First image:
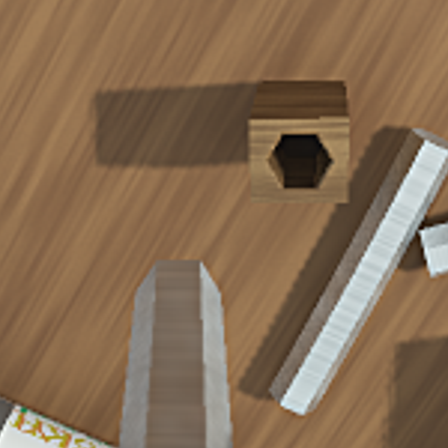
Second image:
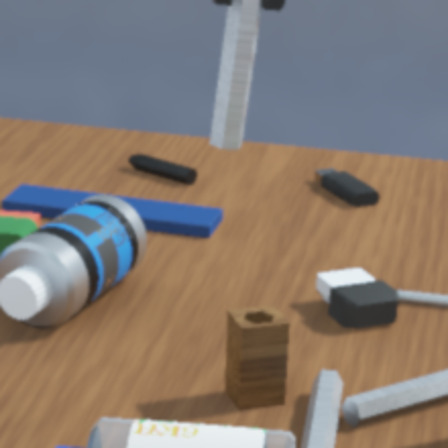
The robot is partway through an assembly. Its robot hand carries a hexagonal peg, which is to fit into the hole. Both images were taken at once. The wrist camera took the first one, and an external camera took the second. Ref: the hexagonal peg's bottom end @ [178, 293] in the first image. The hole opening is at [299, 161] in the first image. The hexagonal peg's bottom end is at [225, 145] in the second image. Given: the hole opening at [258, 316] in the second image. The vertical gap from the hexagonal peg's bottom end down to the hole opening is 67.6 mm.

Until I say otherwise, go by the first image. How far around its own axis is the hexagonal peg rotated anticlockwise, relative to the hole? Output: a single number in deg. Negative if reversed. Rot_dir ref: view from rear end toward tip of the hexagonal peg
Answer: -1.9
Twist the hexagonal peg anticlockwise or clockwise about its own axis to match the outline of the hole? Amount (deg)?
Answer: anticlockwise, 1.9°
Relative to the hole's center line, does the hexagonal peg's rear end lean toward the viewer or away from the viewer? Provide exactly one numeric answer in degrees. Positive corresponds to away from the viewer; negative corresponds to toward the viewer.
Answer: -1.5
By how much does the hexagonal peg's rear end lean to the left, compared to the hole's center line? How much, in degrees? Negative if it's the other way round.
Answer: -6.3
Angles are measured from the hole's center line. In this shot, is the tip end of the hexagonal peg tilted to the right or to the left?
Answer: It's tilted to the left.
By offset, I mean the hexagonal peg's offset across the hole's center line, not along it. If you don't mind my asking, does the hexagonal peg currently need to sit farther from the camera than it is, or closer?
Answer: closer
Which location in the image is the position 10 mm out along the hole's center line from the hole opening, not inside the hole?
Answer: [298, 176]
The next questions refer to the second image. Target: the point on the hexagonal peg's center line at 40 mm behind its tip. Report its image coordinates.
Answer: [241, 30]
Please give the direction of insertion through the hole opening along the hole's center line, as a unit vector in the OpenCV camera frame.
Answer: [-0.05, 0.86, 0.50]
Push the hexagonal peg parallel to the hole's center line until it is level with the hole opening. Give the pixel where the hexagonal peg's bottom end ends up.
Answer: [219, 320]
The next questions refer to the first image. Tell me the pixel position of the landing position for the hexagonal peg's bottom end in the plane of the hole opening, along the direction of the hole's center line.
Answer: [219, 161]
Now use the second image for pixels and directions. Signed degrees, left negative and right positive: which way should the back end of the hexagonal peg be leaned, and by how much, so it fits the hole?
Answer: -6.0°
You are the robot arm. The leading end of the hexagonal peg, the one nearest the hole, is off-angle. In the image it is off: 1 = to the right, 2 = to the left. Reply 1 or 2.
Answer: 2
